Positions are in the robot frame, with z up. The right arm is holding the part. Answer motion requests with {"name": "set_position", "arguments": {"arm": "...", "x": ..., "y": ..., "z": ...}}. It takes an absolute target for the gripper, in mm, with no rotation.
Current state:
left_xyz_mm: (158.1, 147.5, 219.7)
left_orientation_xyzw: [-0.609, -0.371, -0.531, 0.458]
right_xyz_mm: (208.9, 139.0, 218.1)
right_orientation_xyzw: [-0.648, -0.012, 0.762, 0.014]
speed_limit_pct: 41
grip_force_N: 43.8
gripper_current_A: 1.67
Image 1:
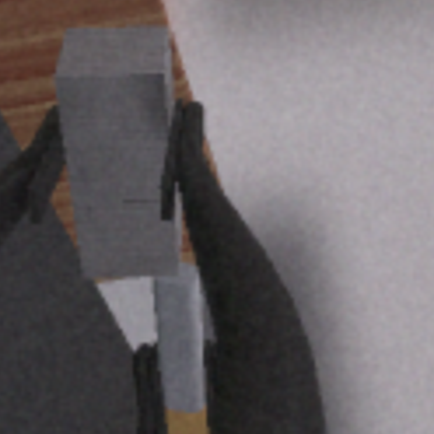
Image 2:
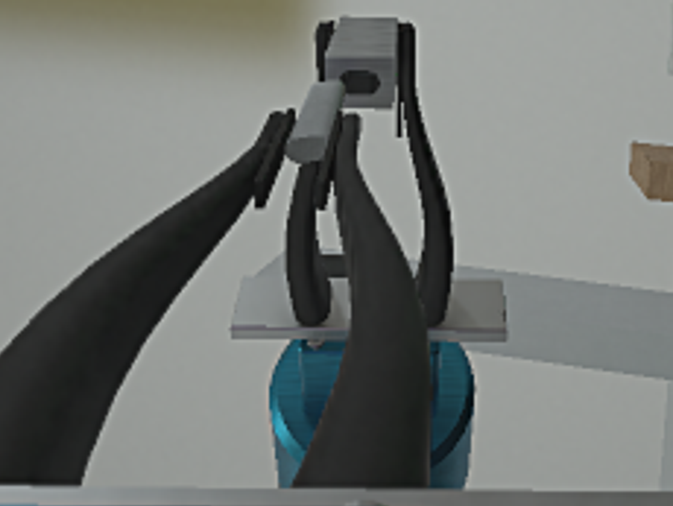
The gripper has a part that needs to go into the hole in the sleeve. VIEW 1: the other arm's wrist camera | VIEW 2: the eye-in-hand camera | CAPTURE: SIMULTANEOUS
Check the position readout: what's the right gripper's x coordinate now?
208.9 mm
